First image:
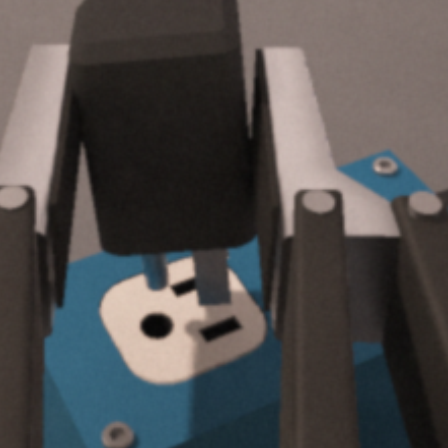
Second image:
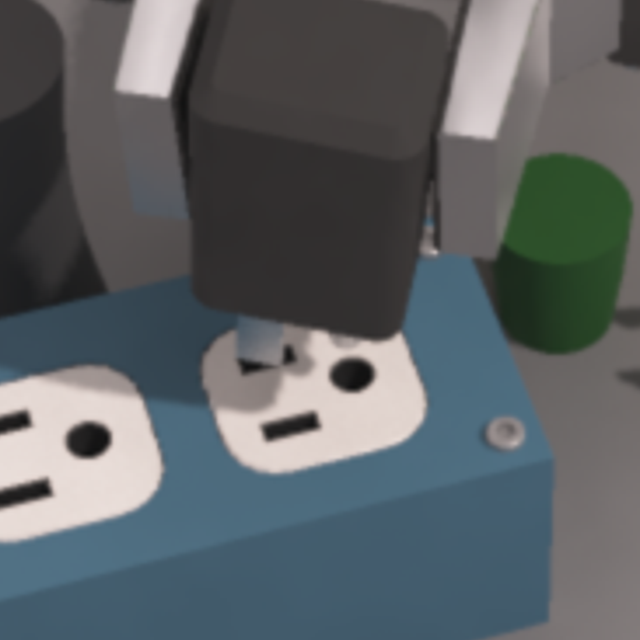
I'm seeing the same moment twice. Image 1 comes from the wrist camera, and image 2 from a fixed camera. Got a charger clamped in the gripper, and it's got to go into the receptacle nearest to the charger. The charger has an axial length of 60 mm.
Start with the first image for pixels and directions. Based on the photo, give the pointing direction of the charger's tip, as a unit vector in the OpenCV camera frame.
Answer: [0.10, 0.89, 0.45]

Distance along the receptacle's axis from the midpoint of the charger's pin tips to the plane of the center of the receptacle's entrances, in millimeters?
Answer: 10.8 mm

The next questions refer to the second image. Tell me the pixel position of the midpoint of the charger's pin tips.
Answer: (304, 329)

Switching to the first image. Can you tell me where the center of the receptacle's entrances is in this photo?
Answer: (183, 315)

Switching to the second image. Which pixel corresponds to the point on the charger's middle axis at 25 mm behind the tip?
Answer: (311, 224)

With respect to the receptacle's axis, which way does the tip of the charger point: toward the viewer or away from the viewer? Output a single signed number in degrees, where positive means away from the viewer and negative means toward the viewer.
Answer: 7

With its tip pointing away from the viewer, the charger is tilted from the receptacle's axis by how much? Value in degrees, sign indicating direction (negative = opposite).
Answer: 7

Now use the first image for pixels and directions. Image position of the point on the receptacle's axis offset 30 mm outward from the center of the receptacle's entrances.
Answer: (186, 204)

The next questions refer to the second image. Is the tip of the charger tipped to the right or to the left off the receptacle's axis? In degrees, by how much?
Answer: 5 degrees left

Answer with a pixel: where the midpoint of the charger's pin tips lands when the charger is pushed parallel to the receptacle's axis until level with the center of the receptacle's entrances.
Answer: (309, 376)

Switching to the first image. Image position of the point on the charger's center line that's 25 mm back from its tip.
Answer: (174, 178)

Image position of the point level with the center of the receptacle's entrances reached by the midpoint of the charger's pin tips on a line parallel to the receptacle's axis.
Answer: (186, 320)

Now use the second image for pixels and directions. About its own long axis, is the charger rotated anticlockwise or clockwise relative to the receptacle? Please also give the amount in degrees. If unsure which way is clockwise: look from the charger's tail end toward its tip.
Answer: 27 degrees clockwise

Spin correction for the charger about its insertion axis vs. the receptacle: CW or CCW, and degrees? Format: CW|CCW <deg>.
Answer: CCW 27

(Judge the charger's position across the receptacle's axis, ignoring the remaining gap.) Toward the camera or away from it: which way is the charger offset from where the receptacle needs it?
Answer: Away

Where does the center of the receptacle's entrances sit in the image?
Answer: (313, 384)

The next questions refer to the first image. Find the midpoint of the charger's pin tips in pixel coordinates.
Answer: (187, 282)

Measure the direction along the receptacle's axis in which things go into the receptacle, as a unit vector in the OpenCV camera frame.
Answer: [-0.01, 0.85, 0.53]
